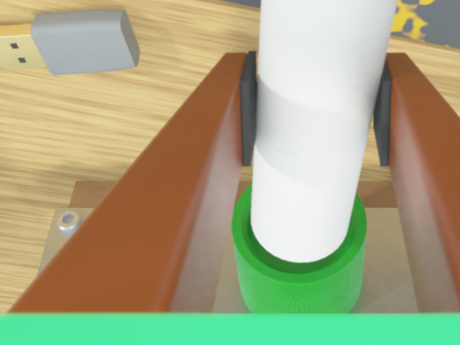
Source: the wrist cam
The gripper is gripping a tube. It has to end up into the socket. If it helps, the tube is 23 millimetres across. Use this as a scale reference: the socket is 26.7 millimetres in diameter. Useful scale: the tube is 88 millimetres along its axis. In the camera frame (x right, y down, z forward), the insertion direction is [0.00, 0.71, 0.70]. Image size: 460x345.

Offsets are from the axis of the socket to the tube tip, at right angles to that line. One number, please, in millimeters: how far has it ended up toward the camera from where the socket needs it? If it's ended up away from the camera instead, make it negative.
+7 mm
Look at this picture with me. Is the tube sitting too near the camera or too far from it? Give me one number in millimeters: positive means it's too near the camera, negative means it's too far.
+7 mm
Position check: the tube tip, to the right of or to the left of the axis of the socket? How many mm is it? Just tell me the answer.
0 mm
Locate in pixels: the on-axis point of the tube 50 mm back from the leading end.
[319, 73]
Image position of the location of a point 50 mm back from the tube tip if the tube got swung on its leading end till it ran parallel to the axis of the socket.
[296, 71]
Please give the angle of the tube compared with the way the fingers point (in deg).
63°
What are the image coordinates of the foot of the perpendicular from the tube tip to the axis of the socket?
[298, 192]
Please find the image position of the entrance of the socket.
[299, 220]
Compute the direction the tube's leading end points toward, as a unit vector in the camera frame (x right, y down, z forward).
[-0.09, 0.70, 0.70]
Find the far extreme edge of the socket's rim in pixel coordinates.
[298, 177]
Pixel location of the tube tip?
[299, 217]
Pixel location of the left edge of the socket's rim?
[246, 222]
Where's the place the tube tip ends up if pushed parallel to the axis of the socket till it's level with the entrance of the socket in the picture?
[300, 245]
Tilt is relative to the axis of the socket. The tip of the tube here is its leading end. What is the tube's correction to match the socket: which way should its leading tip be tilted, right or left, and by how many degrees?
Right, 5 degrees
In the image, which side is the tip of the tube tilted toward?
Left
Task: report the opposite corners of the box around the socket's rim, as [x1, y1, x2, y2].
[246, 177, 351, 268]
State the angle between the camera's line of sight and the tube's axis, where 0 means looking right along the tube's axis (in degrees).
32°
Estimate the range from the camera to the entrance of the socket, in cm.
19.5 cm
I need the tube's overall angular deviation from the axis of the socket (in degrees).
5°
